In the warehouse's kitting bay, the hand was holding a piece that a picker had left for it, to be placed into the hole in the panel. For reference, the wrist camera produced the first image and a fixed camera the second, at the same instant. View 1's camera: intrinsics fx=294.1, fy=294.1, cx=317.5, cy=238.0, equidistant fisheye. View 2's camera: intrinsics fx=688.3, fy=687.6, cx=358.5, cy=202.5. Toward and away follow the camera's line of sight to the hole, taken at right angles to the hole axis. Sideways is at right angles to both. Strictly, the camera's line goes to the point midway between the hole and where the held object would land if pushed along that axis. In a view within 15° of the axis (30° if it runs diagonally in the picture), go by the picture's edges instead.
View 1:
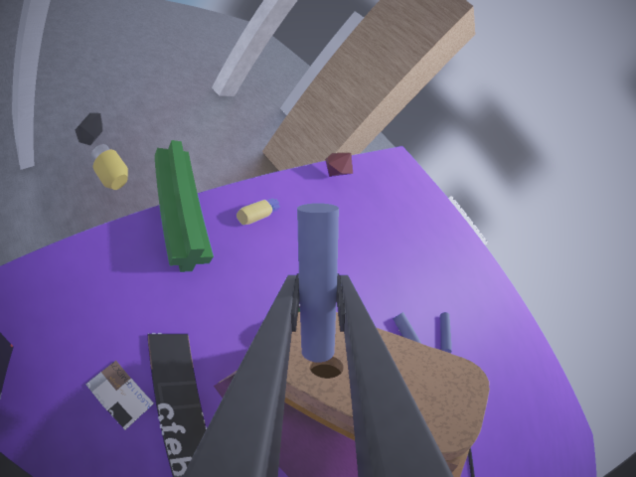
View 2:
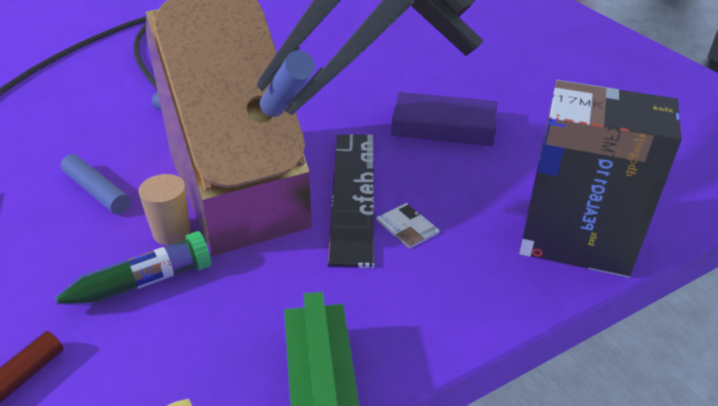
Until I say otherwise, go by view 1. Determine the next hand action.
Tilt the piece's rear end 3° to the right, pivoting on its tip. Move the piece 4 mm to the right and 3 mm away from the viewer. Then slide it straight in.
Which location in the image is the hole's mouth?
[326, 366]
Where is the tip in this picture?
[317, 351]
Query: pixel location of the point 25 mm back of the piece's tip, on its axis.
[317, 301]
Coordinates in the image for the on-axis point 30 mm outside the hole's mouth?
[331, 311]
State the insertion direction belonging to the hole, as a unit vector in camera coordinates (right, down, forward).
[-0.06, 0.94, 0.33]
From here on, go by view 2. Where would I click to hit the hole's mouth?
[260, 108]
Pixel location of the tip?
[272, 104]
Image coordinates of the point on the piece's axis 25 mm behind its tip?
[283, 89]
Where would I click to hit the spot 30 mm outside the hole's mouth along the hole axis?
[269, 89]
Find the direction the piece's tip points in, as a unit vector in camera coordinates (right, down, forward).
[-0.32, 0.16, 0.93]
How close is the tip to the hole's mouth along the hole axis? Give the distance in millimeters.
11 mm
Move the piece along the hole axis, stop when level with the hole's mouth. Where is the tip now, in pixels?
[269, 111]
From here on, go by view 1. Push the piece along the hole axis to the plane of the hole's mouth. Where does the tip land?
[316, 369]
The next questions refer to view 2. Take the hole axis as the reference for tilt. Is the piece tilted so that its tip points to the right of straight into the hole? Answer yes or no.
no
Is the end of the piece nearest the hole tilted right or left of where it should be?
left
